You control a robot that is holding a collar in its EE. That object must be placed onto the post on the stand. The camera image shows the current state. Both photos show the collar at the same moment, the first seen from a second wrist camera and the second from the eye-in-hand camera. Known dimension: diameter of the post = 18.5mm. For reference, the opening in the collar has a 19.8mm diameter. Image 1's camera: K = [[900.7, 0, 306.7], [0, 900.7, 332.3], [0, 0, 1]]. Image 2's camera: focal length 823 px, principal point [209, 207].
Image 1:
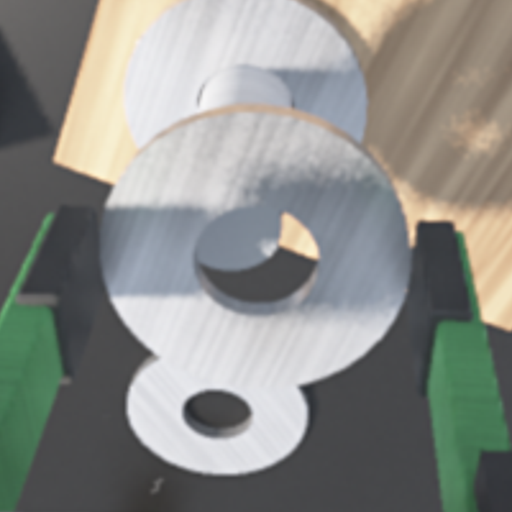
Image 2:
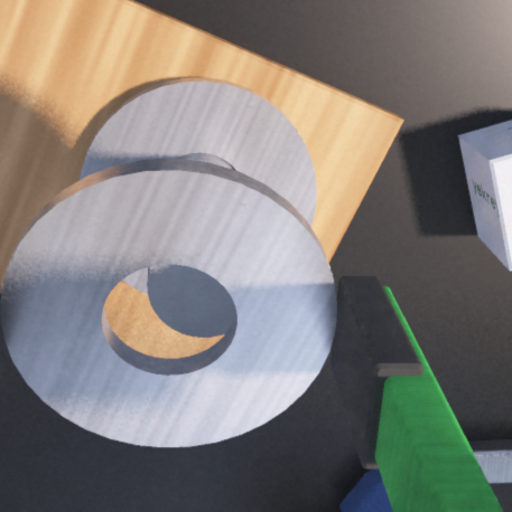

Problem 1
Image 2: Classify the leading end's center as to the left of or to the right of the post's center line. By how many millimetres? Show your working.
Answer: Leading end at [170, 305], post at [205, 286]
Gap along the axis ≈ 6.9 mm
Pushed straight on, it lands at [170, 285]
Its miss has a component of 34.4 px left
Scale that way ≈ 6.31 px/mm
Offset = 34.4 / 6.31 = 5.5 mm
So: Left, 5.5 mm
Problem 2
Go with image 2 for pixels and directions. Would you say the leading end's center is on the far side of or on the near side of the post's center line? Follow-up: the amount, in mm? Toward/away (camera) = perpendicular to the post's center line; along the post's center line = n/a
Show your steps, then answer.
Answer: Image 2: leading end at [170, 305], post at [205, 286]
Image 1: leading end at [257, 251], post at [227, 225]
Let g be the gap along the axis, d the offset away from image 2's camera, and s the offset to the right in image 2
s ≈ -5.5 mm
In image 2 it looks 2.5 mm out along the axis: 0.43 g + 0.9 d + 0.04 s = 2.5
In image 1 it looks 3.2 mm out along the axis: 0.56 g - 0.81 d + 0.17 s = 3.2
Solving: g = 7.0 mm, d = -0.3 mm
So: Near side, 0.3 mm
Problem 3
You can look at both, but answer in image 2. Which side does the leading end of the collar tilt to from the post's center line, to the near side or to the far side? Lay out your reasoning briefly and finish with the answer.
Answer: Leading end at [170, 305]
10 mm back along its center line: [169, 346]
If it were straight, that would be at [169, 338]
The difference has a component of 8.2 px to the far side
At about 6.3 px/mm, that's 8.2 / 6.3 = 1.3 mm
Its tail end leans asin(1.3 / 10) = 7° that way, so its leading end points to the near side
So: Near side
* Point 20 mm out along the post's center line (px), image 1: [215, 300]
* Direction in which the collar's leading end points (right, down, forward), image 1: [0.01, -0.54, 0.84]
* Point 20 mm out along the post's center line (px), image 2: [209, 350]
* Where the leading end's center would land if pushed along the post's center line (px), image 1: [260, 227]
